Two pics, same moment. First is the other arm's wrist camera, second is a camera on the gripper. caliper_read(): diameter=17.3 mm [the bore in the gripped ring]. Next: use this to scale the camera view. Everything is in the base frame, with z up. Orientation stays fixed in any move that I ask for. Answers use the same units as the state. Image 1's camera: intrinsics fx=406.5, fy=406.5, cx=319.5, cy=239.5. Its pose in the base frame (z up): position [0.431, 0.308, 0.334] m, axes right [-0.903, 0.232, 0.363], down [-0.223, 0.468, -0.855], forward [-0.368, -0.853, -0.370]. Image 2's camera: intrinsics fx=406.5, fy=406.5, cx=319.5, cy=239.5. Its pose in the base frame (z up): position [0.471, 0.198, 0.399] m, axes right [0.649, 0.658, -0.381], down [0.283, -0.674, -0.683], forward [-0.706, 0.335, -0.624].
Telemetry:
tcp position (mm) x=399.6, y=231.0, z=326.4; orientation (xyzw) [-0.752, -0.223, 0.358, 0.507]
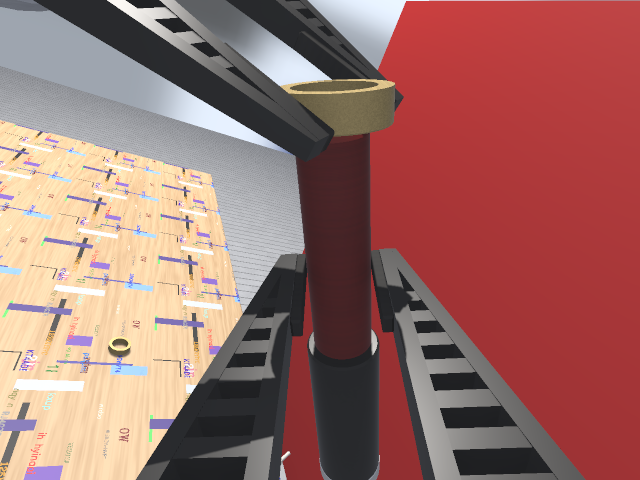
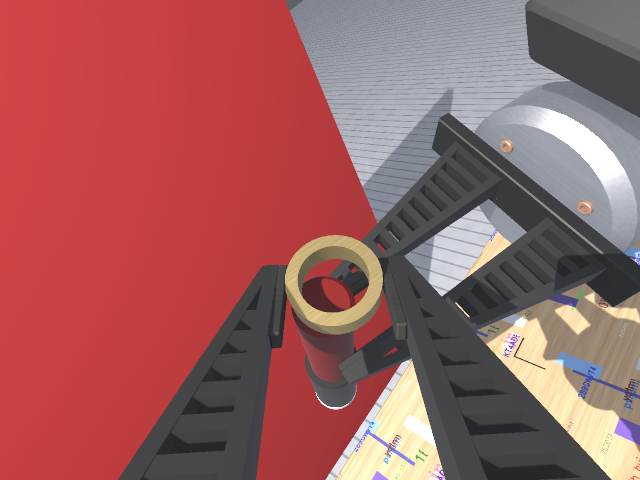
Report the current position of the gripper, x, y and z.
x=399.6, y=231.0, z=326.4

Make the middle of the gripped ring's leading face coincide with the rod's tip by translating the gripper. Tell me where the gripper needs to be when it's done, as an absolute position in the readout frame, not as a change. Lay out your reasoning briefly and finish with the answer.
Now at x=399.6, y=231.0, z=326.4
Move by x=-0.9, y=-4.6, z=-1.2
x: 399.6 - 0.9 = 398.7
y: 231.0 - 4.6 = 226.4
z: 326.4 - 1.2 = 325.2
Answer: x=398.7, y=226.4, z=325.2

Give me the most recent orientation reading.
[-0.752, -0.223, 0.358, 0.507]
